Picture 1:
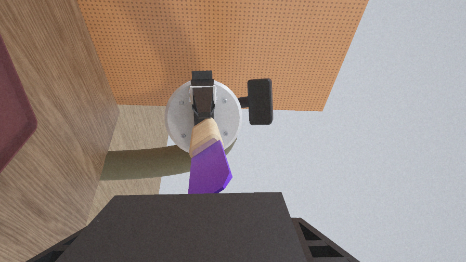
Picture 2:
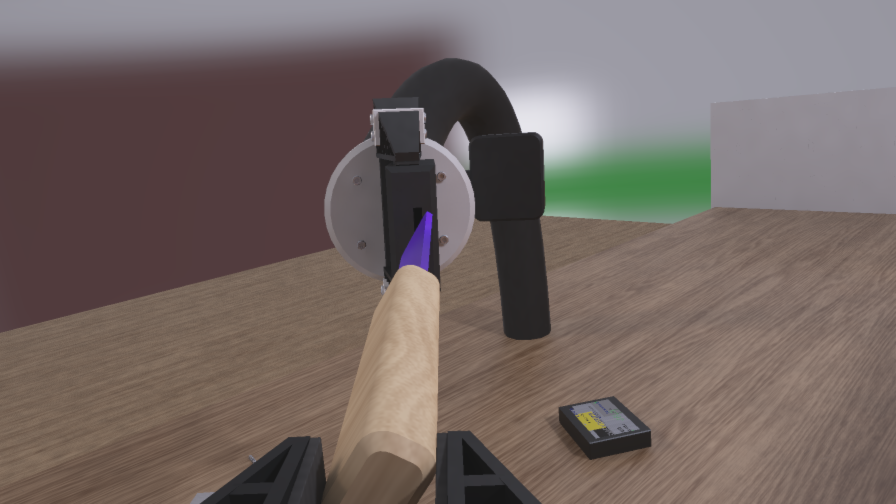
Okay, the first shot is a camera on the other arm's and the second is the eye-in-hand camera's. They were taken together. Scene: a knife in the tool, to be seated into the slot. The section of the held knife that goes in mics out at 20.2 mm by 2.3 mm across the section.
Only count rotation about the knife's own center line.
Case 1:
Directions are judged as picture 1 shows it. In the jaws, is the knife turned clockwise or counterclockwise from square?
Counterclockwise

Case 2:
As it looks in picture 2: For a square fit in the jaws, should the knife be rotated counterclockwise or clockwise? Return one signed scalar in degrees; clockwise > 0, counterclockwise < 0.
-31
